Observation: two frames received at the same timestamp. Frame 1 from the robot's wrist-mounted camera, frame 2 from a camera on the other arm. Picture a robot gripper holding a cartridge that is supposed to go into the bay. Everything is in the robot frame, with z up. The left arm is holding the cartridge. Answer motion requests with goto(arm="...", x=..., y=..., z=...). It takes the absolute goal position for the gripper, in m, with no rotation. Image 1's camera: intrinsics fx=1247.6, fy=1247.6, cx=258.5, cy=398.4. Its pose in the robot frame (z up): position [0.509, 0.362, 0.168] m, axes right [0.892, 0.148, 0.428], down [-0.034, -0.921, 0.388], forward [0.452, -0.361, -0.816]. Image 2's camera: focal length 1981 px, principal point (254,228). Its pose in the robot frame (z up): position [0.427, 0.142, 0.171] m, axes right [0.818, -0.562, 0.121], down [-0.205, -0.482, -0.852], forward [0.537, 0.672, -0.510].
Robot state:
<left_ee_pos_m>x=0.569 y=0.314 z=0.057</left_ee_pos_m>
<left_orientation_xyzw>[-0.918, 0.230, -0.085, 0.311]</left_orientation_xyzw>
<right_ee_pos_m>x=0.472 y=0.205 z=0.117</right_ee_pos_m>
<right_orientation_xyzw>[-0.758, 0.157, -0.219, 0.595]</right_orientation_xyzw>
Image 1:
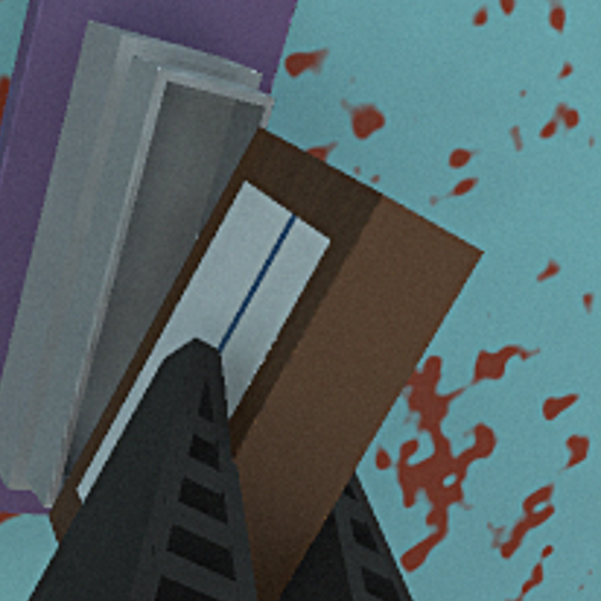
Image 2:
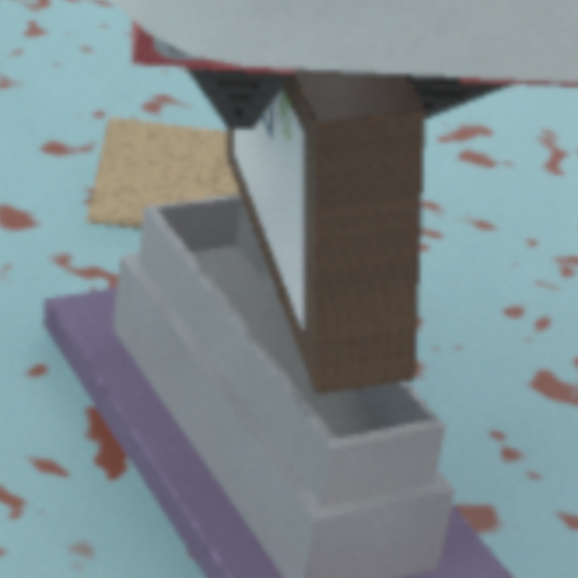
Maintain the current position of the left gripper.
goto(arm="left", x=0.569, y=0.314, z=0.057)
